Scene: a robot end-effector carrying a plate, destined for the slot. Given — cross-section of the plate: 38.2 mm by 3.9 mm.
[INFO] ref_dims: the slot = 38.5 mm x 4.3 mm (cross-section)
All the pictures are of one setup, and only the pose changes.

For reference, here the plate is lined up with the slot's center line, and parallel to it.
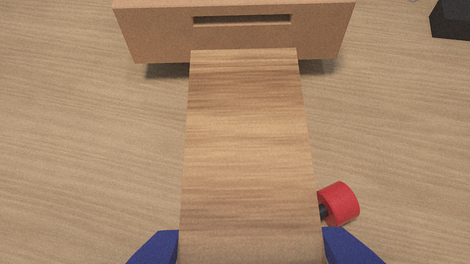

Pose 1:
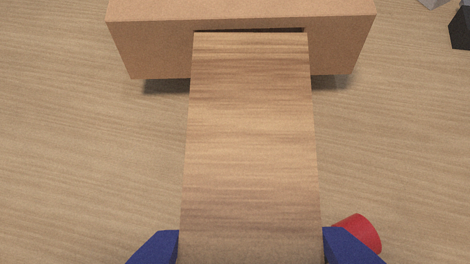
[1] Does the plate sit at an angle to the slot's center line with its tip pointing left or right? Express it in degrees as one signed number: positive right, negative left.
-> 2

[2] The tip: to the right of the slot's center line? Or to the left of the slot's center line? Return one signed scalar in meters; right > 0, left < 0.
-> 0.0003

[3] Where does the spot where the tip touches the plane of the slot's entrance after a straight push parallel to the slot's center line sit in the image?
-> (249, 28)

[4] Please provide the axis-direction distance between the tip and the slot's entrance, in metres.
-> 0.0033

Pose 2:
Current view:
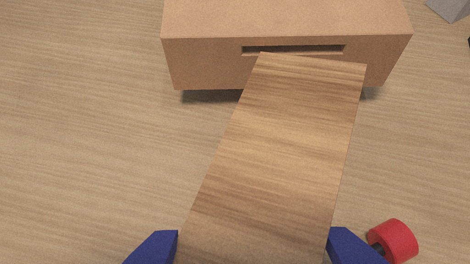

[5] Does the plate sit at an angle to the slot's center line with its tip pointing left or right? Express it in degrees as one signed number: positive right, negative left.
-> 20

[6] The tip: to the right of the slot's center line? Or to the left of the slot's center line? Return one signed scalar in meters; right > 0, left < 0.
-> 0.0059

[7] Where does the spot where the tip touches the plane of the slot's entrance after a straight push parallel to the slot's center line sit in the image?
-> (308, 45)

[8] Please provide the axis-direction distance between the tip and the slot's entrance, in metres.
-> 0.0074

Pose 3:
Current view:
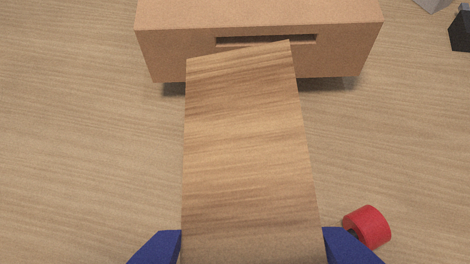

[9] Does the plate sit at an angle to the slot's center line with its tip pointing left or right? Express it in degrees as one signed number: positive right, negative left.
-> -1

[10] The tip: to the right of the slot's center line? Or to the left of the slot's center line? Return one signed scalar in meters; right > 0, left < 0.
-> -0.0111

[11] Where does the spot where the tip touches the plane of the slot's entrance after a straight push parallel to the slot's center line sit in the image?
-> (236, 37)

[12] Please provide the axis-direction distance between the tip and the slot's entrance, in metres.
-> 0.0073

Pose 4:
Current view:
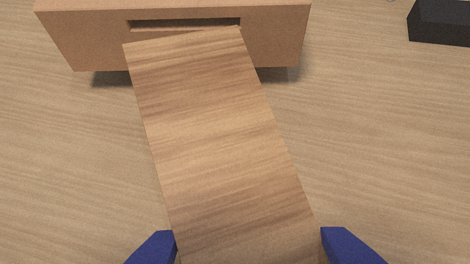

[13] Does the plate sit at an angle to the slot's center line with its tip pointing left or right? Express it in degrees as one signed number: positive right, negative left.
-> -20

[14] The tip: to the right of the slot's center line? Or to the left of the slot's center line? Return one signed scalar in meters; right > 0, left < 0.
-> -0.0005

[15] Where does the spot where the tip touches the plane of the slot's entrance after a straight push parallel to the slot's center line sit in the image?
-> (183, 19)

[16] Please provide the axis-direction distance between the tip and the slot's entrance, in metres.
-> 0.0083

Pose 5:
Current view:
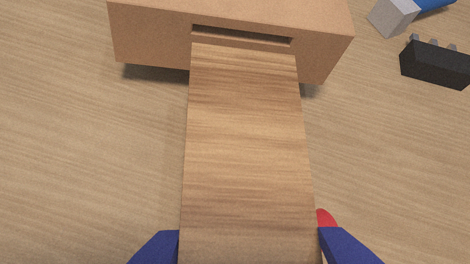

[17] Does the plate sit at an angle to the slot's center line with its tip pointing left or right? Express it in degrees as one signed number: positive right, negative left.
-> 0

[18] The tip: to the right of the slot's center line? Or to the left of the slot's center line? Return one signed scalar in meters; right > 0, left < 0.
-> 0.0000

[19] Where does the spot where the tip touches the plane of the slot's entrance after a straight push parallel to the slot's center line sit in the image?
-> (242, 35)

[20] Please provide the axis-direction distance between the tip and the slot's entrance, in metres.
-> 0.0084

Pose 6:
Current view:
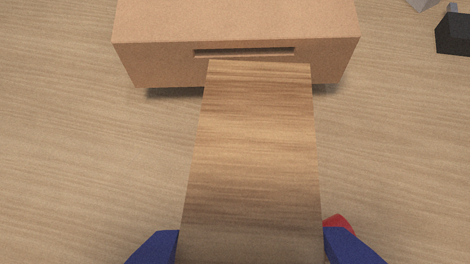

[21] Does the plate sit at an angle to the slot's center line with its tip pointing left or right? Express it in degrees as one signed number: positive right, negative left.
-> 4

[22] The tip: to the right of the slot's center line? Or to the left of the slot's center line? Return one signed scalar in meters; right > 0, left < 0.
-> 0.0055

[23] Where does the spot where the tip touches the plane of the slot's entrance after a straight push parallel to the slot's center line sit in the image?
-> (258, 55)

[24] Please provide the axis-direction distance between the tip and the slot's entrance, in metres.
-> 0.0046
